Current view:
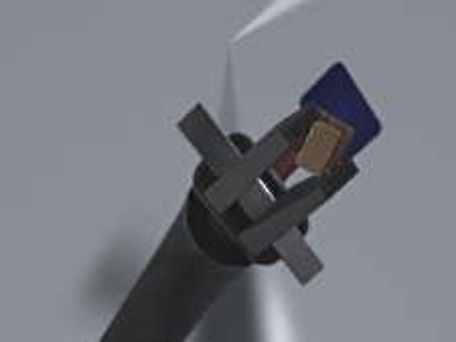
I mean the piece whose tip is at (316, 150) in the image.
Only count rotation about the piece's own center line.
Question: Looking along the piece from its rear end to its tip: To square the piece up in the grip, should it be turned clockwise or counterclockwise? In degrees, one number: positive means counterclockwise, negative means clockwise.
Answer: 24
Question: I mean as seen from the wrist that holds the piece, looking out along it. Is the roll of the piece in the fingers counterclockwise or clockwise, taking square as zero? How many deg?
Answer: Clockwise, 24 deg
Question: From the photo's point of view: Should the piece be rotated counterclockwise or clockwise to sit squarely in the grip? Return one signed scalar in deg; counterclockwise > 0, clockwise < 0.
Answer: -24
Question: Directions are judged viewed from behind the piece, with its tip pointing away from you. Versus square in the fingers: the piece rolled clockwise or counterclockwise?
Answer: Clockwise
